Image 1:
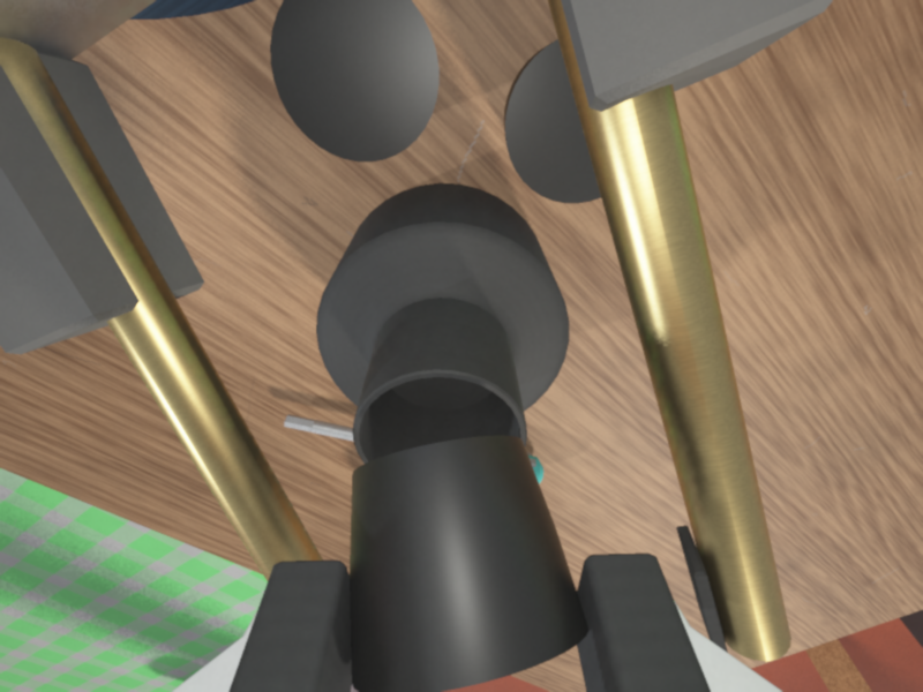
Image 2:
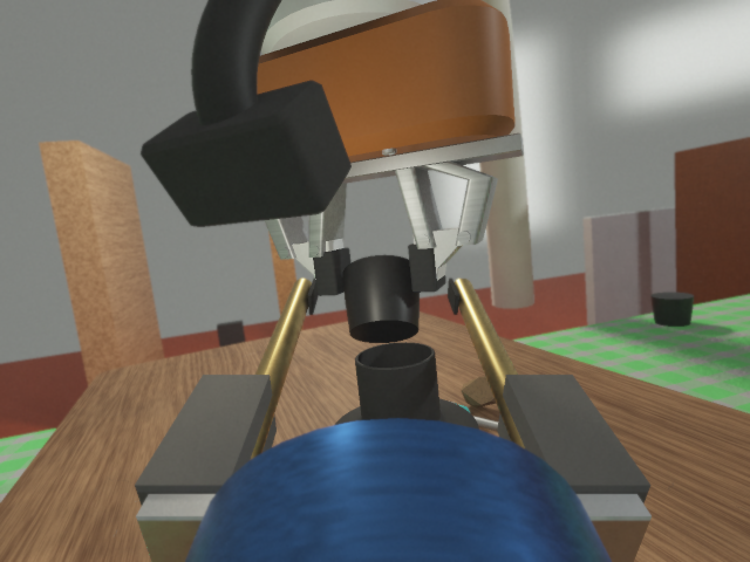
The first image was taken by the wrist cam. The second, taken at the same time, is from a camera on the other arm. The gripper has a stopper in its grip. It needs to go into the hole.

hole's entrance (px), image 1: [440, 441]
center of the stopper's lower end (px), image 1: [439, 459]
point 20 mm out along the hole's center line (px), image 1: [436, 534]
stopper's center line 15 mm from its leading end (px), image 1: [456, 560]
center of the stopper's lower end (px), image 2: [384, 332]
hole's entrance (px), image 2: [394, 354]
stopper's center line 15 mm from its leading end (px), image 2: [382, 298]
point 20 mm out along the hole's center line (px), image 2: [389, 307]
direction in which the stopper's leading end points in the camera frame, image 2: [0.05, 0.89, -0.46]
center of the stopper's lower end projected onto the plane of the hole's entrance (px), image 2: [387, 360]
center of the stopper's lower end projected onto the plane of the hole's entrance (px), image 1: [441, 411]
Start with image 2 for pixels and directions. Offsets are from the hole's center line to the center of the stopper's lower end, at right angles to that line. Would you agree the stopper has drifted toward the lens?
Yes
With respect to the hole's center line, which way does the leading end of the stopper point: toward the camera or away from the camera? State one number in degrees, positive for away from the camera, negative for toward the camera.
-34
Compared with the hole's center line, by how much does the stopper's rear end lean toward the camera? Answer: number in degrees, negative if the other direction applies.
-34
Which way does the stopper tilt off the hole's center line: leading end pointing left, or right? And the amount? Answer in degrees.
2 degrees left
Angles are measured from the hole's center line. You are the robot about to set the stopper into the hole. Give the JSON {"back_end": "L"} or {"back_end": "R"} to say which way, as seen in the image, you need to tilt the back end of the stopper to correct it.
{"back_end": "L"}
